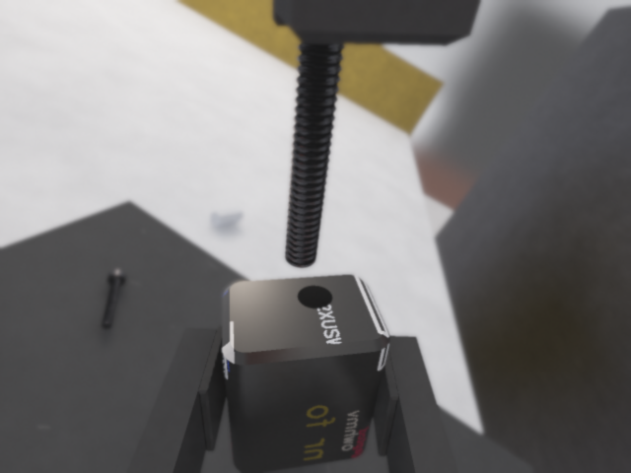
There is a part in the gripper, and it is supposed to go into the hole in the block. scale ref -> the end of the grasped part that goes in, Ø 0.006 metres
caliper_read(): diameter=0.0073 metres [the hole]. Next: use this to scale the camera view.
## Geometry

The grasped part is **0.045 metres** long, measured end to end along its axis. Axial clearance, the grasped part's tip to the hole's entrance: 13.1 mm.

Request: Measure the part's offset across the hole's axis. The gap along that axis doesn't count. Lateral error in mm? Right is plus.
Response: -3.3 mm
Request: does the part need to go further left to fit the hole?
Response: no
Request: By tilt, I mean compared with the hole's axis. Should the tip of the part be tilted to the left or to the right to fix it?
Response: The tip should be tilted to the right.
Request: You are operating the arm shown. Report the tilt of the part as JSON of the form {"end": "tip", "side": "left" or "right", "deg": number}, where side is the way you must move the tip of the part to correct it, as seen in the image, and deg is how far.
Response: {"end": "tip", "side": "right", "deg": 2}
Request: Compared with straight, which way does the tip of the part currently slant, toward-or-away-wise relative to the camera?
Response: Away from the camera
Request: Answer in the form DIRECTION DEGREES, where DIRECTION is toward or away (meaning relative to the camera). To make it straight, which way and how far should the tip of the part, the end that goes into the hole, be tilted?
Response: toward 7
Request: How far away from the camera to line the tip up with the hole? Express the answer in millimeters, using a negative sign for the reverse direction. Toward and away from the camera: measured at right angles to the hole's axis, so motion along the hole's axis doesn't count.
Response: +4.7
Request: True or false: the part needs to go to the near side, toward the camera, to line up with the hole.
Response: False
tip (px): (300, 257)
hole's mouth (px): (315, 296)
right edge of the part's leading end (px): (316, 259)
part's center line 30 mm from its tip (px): (316, 93)
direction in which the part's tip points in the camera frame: [-0.09, 0.76, 0.64]
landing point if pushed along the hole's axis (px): (297, 311)
